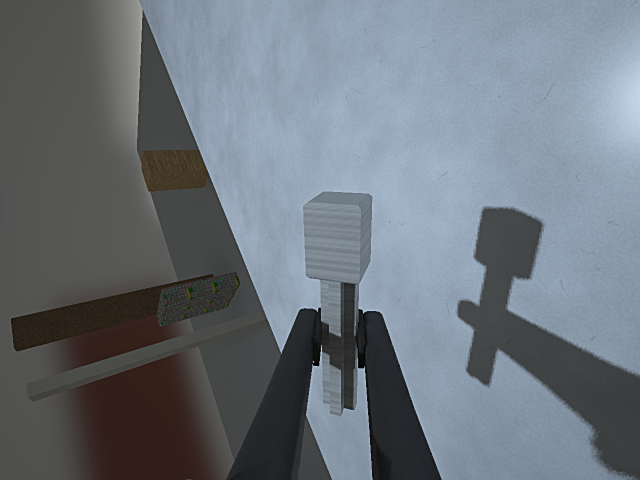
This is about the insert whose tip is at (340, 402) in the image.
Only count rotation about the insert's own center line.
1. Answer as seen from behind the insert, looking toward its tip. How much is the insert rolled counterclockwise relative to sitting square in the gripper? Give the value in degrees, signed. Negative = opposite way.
-15
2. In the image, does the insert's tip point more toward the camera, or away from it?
Away
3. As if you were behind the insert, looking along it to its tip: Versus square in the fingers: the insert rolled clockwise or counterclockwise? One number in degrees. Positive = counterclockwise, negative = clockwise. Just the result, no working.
-15
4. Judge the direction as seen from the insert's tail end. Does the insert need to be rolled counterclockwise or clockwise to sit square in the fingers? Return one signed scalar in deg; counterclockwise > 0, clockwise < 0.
15
